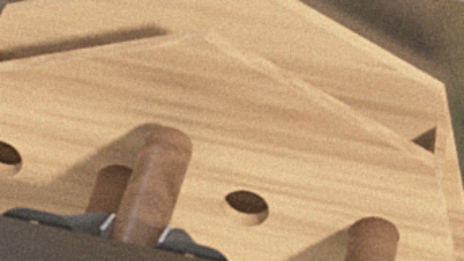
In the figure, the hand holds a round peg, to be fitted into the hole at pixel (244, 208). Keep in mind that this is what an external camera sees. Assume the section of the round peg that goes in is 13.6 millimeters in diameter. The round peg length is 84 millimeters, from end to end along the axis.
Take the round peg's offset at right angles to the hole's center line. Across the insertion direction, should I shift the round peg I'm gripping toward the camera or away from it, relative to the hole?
I should shift it away from the camera.
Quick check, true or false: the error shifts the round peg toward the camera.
True
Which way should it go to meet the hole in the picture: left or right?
Right
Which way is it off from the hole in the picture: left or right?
Left
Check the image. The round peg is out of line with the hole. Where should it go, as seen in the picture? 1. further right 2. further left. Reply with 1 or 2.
1
